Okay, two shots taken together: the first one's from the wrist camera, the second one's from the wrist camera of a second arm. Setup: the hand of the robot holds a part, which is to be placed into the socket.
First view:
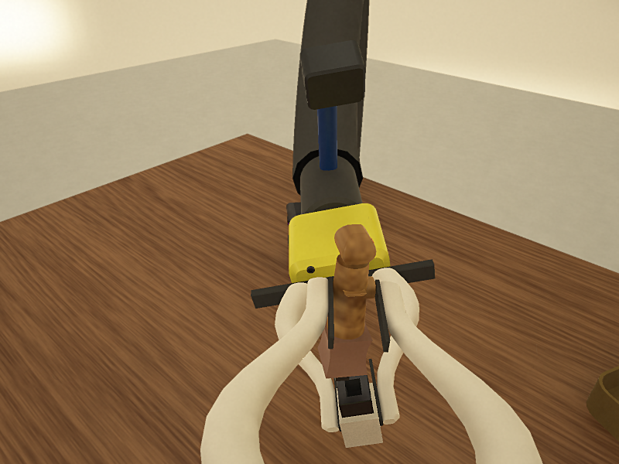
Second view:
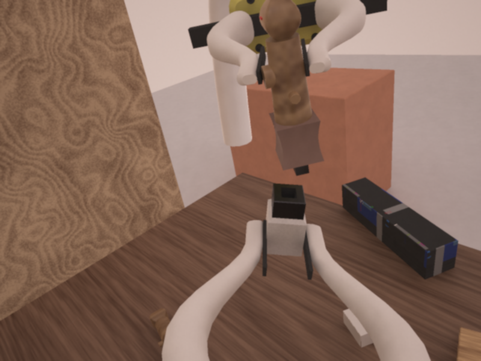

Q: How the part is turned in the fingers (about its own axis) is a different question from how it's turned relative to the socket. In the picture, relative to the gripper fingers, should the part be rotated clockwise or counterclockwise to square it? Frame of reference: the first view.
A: It should be rotated clockwise.
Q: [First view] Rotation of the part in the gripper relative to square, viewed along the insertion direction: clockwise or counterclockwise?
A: Counterclockwise
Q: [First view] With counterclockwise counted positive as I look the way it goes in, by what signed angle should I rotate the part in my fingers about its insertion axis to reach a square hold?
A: -11°
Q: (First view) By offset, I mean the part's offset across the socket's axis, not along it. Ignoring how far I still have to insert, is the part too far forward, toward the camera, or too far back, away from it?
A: It's too far forward.
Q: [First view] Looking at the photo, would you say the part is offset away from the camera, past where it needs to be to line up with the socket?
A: No
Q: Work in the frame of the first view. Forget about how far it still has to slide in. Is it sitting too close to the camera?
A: Yes
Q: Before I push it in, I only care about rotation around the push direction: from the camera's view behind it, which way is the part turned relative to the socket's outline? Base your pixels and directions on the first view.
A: Counterclockwise
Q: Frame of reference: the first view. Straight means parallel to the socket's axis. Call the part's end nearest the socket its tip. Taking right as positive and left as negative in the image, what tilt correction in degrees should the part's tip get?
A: 15°
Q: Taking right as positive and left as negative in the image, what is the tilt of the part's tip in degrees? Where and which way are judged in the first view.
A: -15°
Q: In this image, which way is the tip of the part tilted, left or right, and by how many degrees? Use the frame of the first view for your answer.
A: Left, 15 degrees
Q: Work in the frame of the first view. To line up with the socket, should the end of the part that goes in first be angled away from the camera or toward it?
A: away
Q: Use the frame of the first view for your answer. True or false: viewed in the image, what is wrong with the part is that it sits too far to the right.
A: False
